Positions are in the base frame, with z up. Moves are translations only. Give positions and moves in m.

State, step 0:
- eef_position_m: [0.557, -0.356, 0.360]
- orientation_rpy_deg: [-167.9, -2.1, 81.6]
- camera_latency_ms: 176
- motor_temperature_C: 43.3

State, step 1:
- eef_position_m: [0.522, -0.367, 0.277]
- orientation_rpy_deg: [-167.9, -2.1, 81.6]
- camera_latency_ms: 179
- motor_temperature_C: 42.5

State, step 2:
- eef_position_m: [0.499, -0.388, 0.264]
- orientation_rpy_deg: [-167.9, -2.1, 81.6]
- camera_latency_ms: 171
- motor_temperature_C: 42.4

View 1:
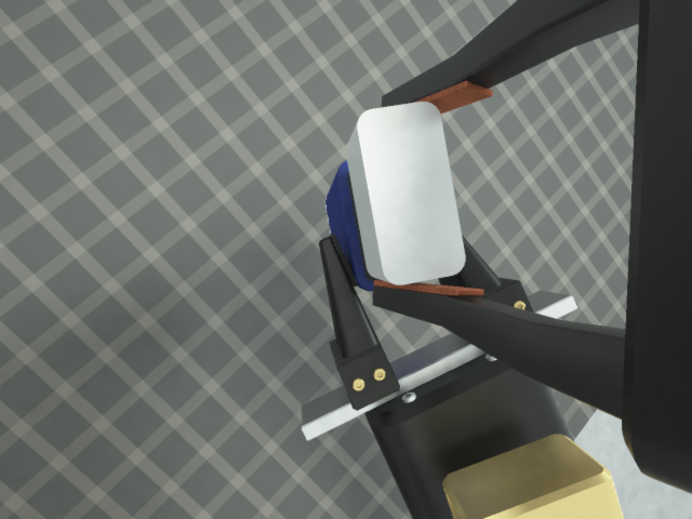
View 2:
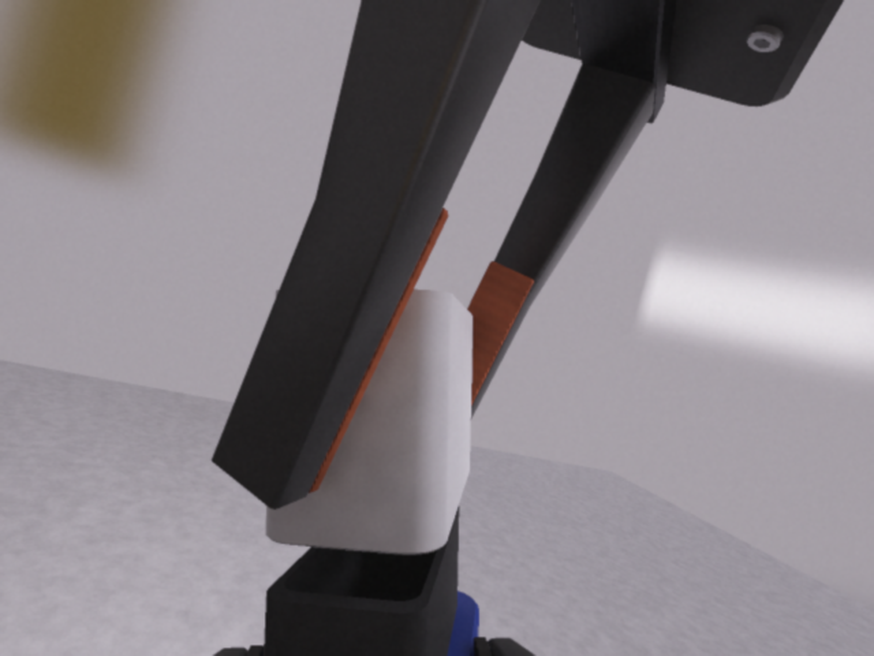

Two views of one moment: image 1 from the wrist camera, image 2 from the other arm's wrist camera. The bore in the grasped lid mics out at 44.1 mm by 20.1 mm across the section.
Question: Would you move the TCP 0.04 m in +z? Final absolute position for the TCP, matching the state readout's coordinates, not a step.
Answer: [0.499, -0.388, 0.304]
